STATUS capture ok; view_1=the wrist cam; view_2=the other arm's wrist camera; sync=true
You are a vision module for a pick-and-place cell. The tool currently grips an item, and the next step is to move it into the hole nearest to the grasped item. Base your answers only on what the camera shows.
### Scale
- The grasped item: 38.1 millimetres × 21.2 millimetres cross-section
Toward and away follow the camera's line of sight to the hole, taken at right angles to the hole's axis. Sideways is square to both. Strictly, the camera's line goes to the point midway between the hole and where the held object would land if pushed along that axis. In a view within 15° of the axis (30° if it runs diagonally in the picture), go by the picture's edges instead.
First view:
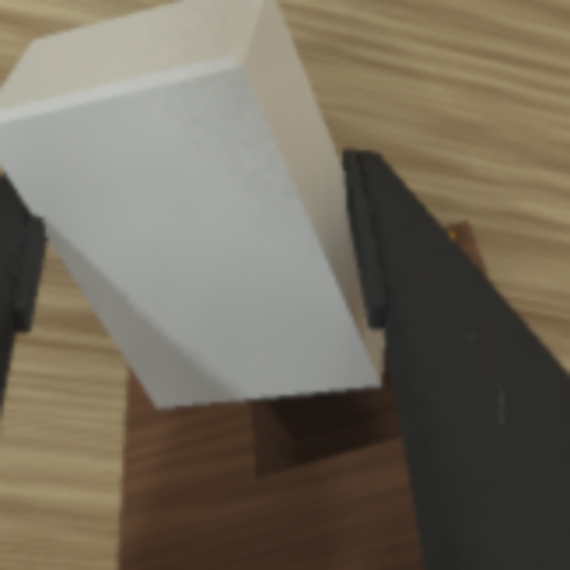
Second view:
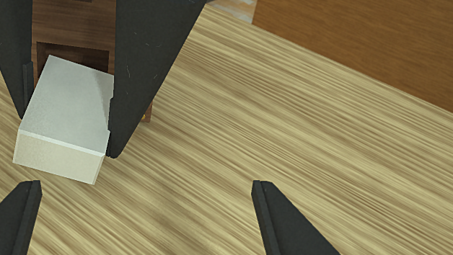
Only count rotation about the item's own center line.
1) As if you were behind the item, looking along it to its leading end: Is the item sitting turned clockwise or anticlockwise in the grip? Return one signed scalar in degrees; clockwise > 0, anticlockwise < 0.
13

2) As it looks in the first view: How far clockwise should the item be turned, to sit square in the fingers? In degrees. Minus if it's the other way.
-13

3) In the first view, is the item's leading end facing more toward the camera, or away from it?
away

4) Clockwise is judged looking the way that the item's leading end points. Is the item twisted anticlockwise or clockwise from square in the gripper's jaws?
clockwise
